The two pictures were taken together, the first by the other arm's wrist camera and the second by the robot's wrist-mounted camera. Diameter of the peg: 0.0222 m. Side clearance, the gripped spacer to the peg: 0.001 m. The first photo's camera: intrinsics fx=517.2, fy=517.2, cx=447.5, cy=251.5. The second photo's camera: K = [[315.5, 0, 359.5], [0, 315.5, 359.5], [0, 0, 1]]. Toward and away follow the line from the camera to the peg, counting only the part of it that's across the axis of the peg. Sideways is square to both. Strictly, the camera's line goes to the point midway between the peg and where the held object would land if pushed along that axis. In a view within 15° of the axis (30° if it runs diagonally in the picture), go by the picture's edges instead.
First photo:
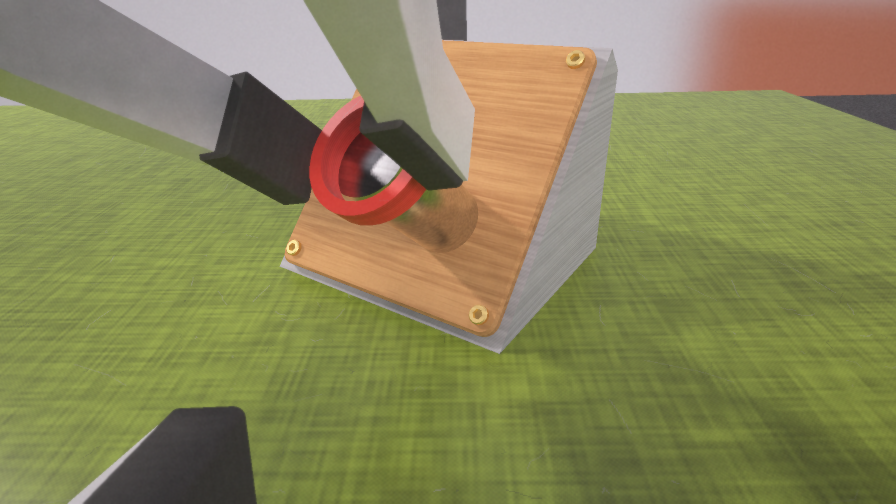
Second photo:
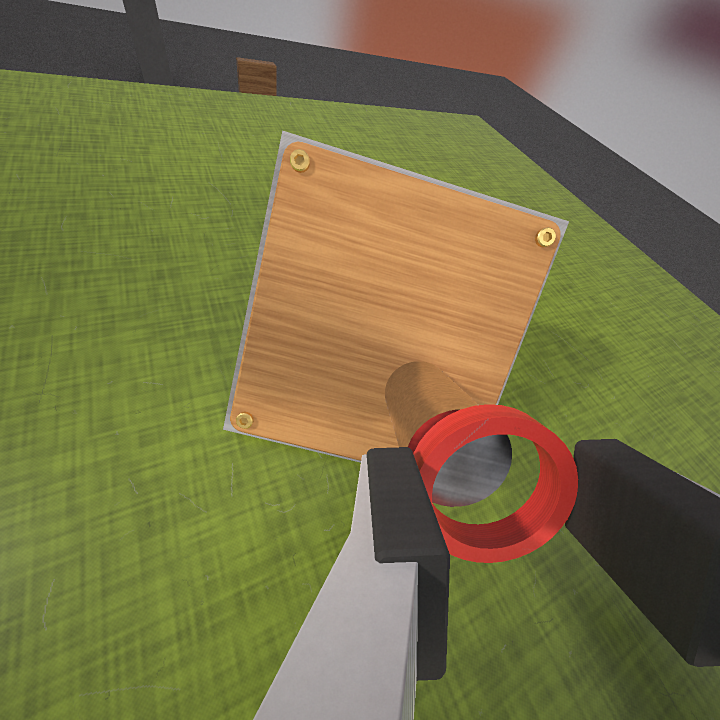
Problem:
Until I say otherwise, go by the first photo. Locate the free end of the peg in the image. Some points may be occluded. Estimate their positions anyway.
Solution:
[366, 154]

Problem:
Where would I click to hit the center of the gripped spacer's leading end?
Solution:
[380, 164]

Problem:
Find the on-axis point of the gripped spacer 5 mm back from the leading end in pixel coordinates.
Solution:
[368, 154]

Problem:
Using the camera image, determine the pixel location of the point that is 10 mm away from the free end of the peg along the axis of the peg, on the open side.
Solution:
[341, 133]

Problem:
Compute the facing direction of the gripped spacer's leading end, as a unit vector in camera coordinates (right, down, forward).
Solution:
[0.43, 0.30, 0.85]

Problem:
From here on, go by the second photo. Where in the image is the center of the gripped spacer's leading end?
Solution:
[482, 473]

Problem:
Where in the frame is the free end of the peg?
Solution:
[458, 459]

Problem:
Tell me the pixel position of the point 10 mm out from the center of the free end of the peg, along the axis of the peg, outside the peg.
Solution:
[477, 489]

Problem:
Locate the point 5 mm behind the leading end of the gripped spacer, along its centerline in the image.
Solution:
[492, 488]

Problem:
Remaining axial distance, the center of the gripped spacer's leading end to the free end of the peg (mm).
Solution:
0 mm

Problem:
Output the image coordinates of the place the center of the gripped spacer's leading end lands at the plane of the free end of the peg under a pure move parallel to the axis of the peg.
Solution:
[481, 473]

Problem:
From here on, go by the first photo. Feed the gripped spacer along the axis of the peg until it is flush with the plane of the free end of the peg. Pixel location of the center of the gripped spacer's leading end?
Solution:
[381, 164]

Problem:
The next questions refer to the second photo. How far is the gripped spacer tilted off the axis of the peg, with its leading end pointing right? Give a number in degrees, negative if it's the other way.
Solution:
0

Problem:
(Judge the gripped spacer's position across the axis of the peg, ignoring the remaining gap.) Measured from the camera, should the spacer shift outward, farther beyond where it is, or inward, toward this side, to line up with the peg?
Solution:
Inward

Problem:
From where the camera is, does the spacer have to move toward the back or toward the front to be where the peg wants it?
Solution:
front
